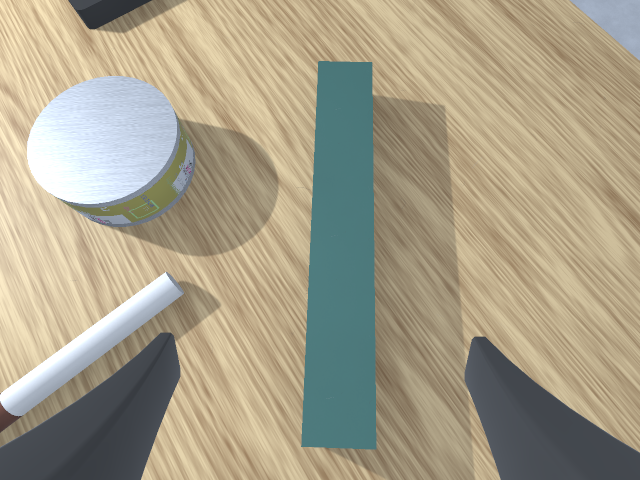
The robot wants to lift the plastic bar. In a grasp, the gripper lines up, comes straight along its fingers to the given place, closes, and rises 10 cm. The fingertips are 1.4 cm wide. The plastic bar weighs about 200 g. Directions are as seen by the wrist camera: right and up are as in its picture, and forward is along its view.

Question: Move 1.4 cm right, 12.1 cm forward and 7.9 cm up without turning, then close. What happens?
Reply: The fingers miss it, and close on air.
